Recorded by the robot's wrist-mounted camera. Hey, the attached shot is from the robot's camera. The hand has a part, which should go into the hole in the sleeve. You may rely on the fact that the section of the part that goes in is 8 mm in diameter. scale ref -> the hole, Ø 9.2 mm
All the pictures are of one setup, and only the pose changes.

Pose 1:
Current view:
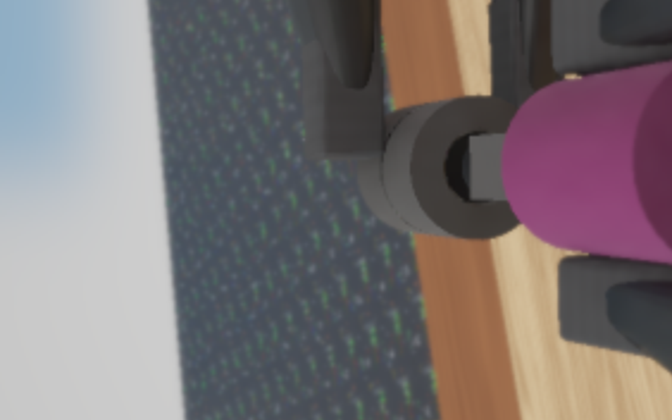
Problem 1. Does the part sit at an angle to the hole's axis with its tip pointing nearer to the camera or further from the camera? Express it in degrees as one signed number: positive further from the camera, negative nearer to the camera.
0

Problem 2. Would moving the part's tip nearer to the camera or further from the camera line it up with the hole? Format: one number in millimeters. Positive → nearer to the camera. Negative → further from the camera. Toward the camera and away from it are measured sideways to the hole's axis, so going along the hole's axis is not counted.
0
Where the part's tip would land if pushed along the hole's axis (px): [480, 167]

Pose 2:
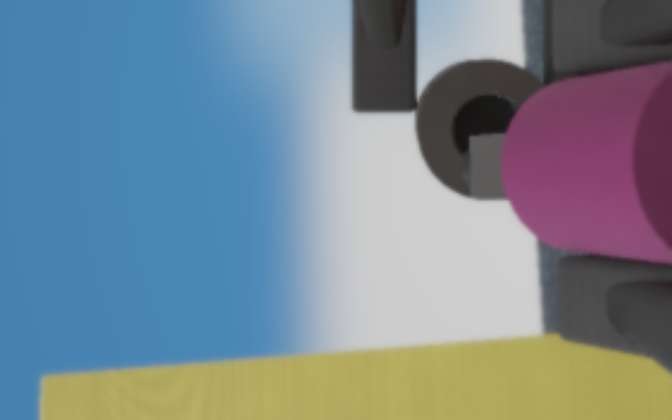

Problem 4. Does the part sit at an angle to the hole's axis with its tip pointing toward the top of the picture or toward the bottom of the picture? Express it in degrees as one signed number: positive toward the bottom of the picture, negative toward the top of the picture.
+5

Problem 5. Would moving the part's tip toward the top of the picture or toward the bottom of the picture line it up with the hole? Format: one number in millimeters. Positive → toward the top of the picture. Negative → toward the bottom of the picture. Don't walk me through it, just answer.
+4
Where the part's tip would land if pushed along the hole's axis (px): [487, 162]
